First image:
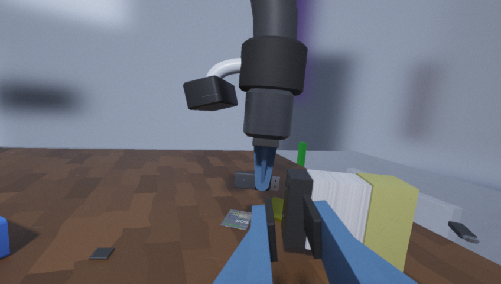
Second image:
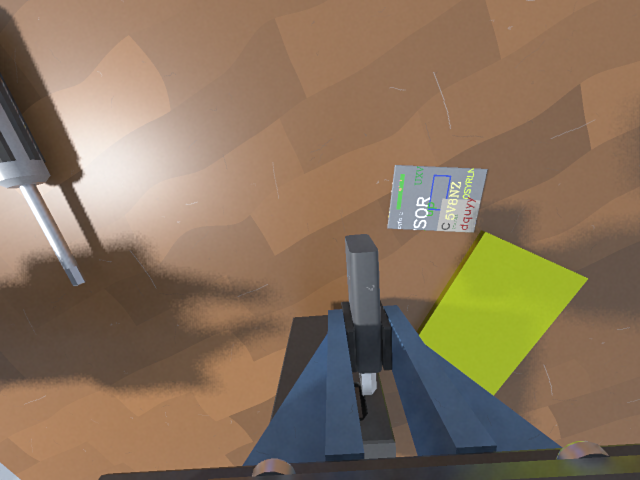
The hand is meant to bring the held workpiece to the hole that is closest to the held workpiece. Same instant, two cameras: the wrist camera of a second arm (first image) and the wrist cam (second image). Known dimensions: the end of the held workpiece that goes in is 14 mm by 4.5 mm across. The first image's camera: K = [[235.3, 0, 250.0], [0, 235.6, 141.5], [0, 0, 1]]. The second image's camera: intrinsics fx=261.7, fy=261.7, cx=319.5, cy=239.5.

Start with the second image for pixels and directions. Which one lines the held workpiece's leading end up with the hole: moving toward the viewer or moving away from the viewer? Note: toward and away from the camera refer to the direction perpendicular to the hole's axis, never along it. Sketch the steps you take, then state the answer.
The second image: tip at [366, 377], hole at [358, 399]
The first image: tip at [279, 183], hole at [286, 183]
Let g be the gap along the axis, d the offset away from the second image's camera, and s the offset to the right in the second image
s ≈ 3.2 mm
In the second image it looks 6.2 mm out along the axis: 0.67 g + 0.74 d - 0.02 s = 6.2
In the first image it looks 7.2 mm out along the axis: 0.99 g + 0.04 d + 0.11 s = 7.2
Solving: g = 6.8 mm, d = 2.3 mm
Answer: Toward
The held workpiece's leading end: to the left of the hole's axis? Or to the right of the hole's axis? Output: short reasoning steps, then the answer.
Tip at [366, 377], hole at [358, 399]
Gap along the axis ≈ 6.8 mm
Pushed straight in, it lands at [367, 393]
Its miss has a component of 9.8 px to the right
Scale that way ≈ 3.08 px/mm
Offset = 9.8 / 3.08 = 3.2 mm
Answer: Right
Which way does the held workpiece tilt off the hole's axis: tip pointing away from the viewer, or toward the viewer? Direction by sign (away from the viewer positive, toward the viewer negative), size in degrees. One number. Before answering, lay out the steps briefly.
Tip at [366, 377]
30 mm back along its center line: [362, 294]
If it were straight, that would be at [361, 294]
The difference has a component of 0.1 px away from the viewer
At about 1.68 px/mm, that's 0.1 / 1.68 = 0.1 mm
Its rear end leans asin(0.1 / 30) = 0° that way
Answer: 0
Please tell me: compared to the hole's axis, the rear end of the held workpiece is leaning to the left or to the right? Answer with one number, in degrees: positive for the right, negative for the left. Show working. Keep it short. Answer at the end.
Tip at [366, 377]
30 mm back along its center line: [362, 294]
If it were straight, that would be at [361, 294]
The difference has a component of 1.3 px to the right
At about 3.46 px/mm, that's 1.3 / 3.46 = 0.4 mm
Its rear end leans asin(0.4 / 30) = 1° that way, so its tip points to the left
Answer: 1
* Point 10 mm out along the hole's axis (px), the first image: [276, 182]
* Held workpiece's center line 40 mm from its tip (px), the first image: [240, 179]
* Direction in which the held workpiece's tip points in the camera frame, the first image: [0.99, 0.09, -0.06]
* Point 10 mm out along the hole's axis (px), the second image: [356, 374]
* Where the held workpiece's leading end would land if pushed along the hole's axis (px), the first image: [285, 184]
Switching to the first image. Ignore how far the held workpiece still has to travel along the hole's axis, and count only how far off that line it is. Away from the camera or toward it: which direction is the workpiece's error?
Away from the camera.
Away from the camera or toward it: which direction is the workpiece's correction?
Toward the camera.
